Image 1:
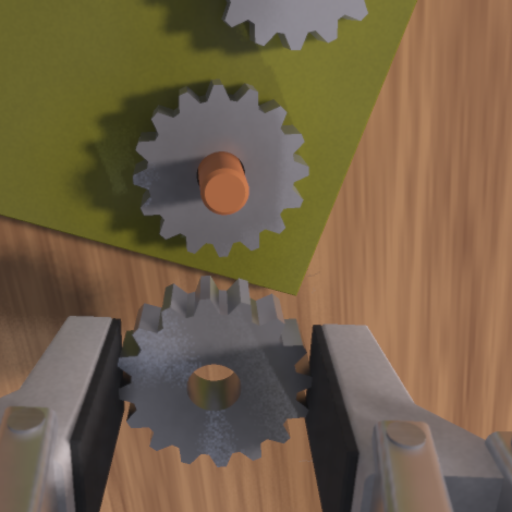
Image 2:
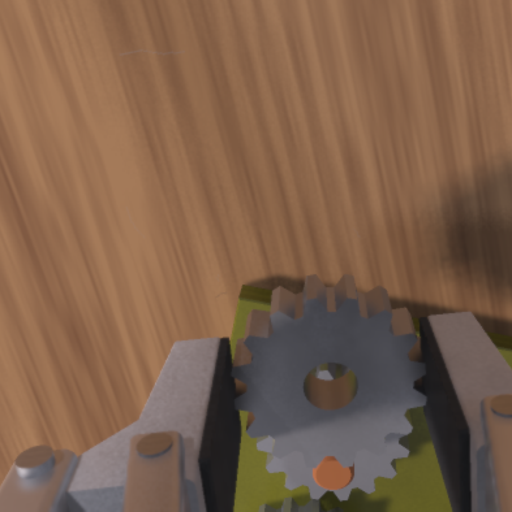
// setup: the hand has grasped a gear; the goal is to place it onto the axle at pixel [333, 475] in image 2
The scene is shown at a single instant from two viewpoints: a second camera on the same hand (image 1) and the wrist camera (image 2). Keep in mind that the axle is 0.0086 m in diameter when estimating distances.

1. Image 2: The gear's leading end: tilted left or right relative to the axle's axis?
Left
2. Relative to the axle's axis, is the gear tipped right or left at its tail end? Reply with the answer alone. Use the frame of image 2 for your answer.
Right
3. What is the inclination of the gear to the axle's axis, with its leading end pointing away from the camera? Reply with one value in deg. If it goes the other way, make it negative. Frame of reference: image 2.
0
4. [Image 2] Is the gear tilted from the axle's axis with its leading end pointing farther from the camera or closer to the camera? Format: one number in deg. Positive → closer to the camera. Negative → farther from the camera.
0
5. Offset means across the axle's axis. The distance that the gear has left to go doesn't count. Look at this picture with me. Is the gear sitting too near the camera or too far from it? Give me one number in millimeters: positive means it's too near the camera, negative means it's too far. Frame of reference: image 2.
+30.5 mm
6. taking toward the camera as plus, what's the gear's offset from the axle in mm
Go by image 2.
+30.5 mm
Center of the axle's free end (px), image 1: (225, 193)
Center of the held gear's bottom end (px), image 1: (213, 359)
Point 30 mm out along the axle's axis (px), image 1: (240, 259)
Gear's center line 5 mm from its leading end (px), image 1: (213, 374)
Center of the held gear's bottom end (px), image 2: (329, 357)
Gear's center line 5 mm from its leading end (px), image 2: (329, 372)
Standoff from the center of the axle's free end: 5.2 mm
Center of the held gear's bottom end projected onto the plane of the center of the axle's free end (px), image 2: (329, 342)
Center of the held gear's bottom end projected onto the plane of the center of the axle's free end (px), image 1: (212, 344)
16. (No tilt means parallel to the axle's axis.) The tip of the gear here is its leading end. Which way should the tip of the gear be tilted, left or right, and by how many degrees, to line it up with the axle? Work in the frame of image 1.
Left, 3 degrees
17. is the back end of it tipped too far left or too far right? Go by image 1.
left
